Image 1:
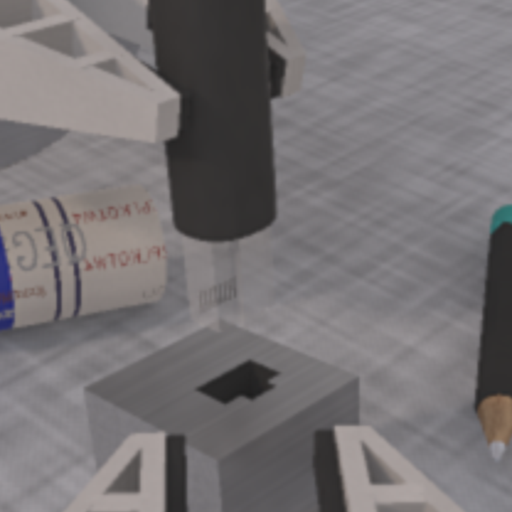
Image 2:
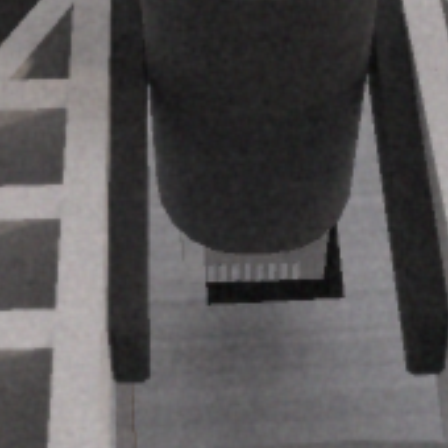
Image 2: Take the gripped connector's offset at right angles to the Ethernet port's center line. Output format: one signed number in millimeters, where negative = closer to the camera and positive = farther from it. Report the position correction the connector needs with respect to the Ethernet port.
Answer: 2.5

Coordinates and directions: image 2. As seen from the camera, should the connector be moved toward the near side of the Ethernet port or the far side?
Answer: far

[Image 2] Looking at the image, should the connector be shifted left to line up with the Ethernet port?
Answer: No

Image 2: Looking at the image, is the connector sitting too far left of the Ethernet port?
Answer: Yes

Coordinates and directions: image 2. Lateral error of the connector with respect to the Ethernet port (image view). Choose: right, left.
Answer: Left
